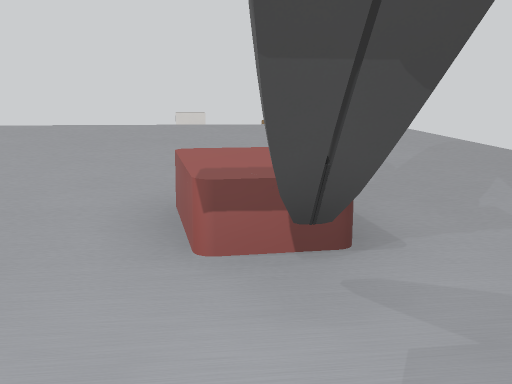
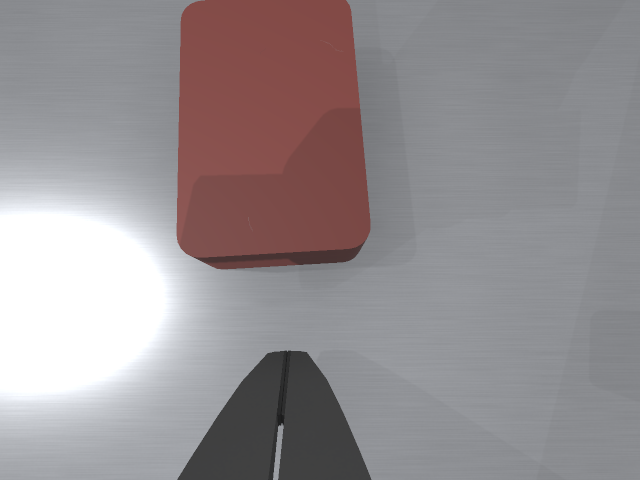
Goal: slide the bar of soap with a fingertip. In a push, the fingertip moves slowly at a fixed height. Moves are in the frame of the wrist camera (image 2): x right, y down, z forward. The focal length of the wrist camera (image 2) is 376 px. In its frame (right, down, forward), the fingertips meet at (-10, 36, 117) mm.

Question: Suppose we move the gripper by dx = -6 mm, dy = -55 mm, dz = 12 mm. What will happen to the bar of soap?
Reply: It slides along with almost no turn.

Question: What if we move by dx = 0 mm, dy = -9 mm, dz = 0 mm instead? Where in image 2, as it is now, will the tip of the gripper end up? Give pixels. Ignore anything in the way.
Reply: (287, 325)

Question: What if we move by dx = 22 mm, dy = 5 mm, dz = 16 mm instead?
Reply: (354, 354)
